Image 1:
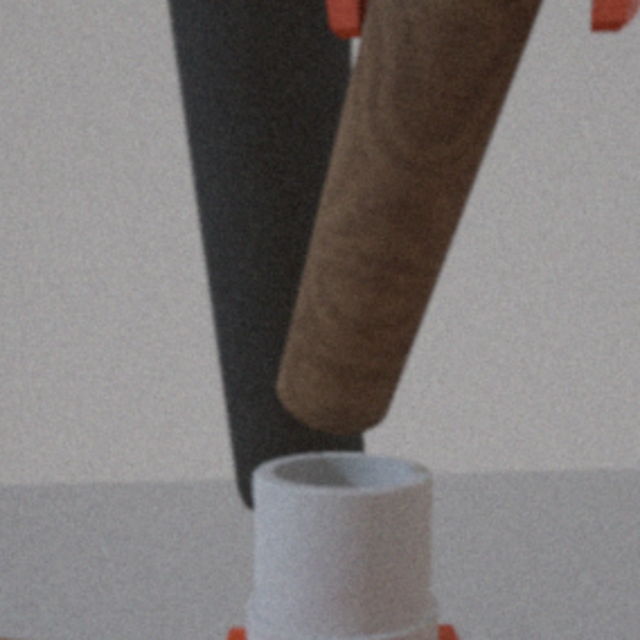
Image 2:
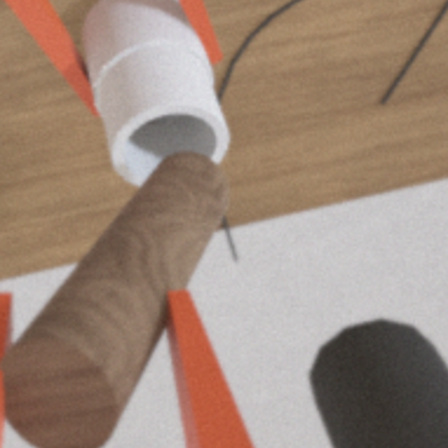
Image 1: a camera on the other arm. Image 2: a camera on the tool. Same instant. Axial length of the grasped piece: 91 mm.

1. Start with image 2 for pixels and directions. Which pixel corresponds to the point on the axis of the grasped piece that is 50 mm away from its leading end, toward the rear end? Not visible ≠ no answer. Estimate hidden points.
[131, 279]
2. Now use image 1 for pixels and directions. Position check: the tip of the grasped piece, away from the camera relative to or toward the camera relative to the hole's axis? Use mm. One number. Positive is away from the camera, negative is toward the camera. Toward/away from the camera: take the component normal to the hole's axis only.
2.3
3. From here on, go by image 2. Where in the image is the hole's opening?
[170, 148]
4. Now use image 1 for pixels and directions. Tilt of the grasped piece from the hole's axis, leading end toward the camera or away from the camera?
away
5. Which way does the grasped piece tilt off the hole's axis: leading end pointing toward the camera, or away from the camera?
away
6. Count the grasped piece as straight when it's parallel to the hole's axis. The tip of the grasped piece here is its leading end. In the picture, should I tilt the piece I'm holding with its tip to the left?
No
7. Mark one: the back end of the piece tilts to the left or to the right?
right
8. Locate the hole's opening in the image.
[343, 470]
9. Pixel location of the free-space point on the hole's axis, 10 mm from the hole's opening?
[343, 413]
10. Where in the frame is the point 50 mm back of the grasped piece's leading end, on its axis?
[417, 122]
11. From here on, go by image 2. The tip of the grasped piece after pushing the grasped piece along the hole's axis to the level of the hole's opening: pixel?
[179, 152]
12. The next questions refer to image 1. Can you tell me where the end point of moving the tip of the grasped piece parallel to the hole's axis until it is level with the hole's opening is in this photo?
[334, 467]
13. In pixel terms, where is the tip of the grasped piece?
[334, 392]
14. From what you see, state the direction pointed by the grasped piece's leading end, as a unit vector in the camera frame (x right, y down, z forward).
[-0.22, 0.72, 0.66]
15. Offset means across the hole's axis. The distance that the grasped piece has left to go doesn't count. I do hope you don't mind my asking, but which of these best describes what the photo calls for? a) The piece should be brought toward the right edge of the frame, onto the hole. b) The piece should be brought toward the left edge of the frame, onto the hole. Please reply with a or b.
a
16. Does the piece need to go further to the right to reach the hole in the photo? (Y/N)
Y
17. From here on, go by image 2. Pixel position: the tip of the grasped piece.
[189, 189]
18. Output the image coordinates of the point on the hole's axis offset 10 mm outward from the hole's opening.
[178, 177]
